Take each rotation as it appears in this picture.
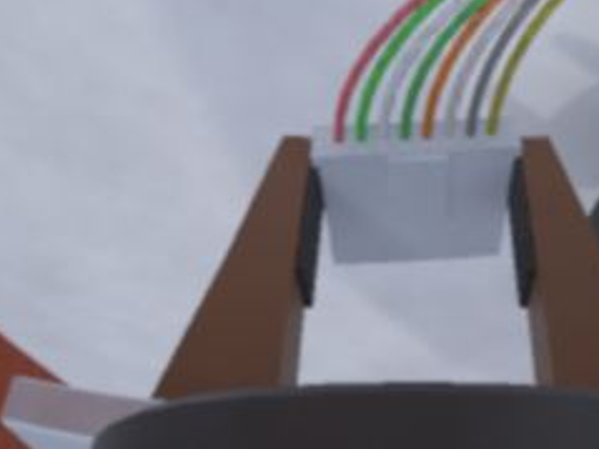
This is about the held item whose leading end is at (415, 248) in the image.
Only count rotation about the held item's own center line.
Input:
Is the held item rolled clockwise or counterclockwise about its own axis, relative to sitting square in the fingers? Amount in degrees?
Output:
4° counterclockwise
